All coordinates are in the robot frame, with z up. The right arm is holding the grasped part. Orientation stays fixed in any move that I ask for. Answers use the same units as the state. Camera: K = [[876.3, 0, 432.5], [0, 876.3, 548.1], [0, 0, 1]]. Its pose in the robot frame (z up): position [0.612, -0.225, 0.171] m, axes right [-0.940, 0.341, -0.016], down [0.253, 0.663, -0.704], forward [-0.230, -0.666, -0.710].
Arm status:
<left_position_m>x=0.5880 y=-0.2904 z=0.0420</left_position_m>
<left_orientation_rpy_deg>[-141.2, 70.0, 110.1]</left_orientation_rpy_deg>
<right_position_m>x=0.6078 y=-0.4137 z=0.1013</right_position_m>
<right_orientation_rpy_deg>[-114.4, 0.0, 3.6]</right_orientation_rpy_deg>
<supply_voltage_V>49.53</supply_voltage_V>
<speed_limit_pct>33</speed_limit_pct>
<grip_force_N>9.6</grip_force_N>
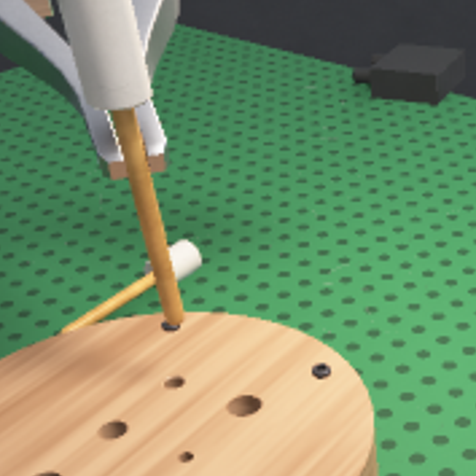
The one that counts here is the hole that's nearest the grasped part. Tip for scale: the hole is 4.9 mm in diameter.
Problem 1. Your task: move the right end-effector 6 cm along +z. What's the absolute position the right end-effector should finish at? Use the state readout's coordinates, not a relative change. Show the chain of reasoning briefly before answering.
Now at x=0.6078 y=-0.4137 z=0.1013
Move by x=0.0000 y=0.0000 z=0.0600
x: 0.6078 + 0.0000 = 0.6078
y: -0.4137 + 0.0000 = -0.4137
z: 0.1013 + 0.0600 = 0.1613
So: x=0.6078 y=-0.4137 z=0.1613
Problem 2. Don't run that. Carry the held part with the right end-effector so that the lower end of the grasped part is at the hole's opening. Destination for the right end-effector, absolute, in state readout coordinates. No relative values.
x=0.6119 y=-0.4133 z=0.0865
